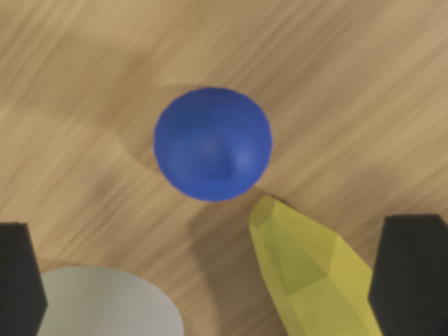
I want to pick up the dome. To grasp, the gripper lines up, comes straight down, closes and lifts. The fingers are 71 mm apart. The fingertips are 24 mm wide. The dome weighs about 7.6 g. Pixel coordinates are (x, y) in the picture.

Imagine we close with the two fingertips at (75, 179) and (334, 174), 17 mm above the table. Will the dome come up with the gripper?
No
